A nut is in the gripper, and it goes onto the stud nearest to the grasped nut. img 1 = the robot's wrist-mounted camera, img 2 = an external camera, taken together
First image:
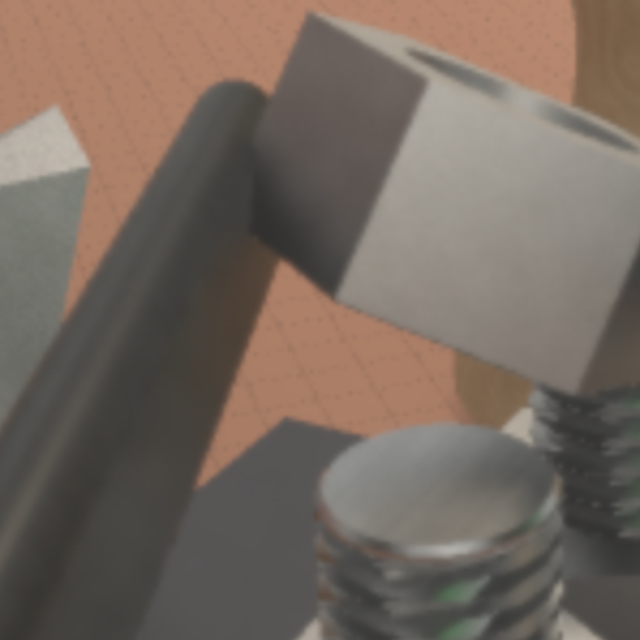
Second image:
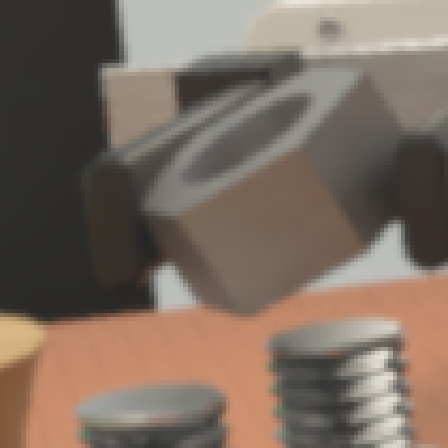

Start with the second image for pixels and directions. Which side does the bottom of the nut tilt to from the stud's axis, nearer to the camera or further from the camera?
further
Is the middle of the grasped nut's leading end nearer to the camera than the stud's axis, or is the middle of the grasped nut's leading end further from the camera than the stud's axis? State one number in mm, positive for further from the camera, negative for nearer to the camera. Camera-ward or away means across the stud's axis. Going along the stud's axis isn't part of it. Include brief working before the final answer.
The second image: bottom at (315, 242), stud at (333, 333)
The first image: bottom at (439, 298), stud at (438, 481)
Let g be the gap along the axis, d the offset away from the second image's camera, and s the offset to the right in the second image
s ≈ -1.2 mm
In the second image it looks 15.0 mm out along the axis: 0.98 g + 0.19 d = 15.0
In the first image it looks 16.6 mm out along the axis: 0.86 g - 0.5 d - 0.08 s = 16.6
Solving: g = 16.3 mm, d = -5.0 mm
Answer: -5.0
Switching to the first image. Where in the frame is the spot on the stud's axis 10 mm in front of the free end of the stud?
(436, 384)
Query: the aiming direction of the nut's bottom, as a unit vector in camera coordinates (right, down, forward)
[-0.40, 0.92, -0.03]
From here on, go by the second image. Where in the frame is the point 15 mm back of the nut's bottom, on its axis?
(264, 166)
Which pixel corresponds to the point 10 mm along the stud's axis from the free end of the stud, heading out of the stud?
(327, 273)
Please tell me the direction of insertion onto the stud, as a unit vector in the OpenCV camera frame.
[0.10, 0.96, 0.26]
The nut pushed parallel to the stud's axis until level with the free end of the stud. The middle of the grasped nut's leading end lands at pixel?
(326, 340)
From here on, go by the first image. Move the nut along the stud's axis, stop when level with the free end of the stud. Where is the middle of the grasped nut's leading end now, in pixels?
(441, 452)
